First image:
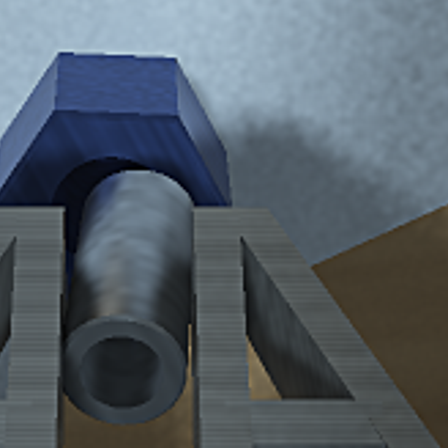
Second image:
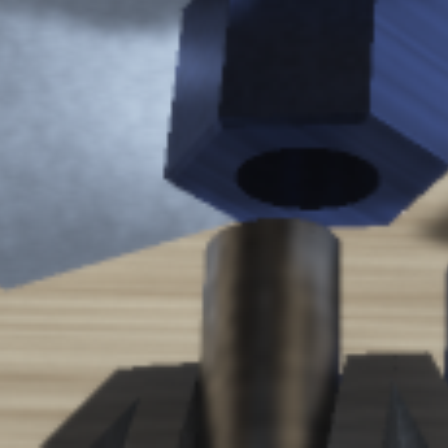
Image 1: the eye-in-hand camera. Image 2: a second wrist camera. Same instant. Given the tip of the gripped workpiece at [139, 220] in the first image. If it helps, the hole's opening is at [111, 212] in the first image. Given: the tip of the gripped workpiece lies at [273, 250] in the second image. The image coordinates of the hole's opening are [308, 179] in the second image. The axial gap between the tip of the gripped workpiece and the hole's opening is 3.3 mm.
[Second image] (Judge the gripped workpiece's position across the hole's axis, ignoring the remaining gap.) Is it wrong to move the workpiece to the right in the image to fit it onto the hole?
No
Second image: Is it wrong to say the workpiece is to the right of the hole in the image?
Yes
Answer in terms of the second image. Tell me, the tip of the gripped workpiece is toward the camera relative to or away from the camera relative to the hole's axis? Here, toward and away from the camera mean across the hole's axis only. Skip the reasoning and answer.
Away
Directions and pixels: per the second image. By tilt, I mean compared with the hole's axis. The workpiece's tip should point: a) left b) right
b
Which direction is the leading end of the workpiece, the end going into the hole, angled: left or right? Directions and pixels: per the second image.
left
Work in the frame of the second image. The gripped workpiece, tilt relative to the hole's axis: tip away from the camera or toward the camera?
Away
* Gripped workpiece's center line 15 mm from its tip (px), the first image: [124, 353]
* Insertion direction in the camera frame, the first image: [0.00, -0.38, 0.93]
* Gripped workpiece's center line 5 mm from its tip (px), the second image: [271, 343]
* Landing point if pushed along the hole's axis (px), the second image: [278, 189]
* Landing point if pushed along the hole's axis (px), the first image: [139, 197]
